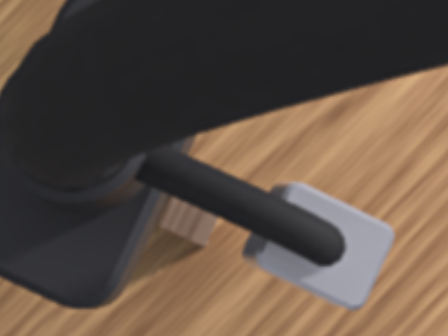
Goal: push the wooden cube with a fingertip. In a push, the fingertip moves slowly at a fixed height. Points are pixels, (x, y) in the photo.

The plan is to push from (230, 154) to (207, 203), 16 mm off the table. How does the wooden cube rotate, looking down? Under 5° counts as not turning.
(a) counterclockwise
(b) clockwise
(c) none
b
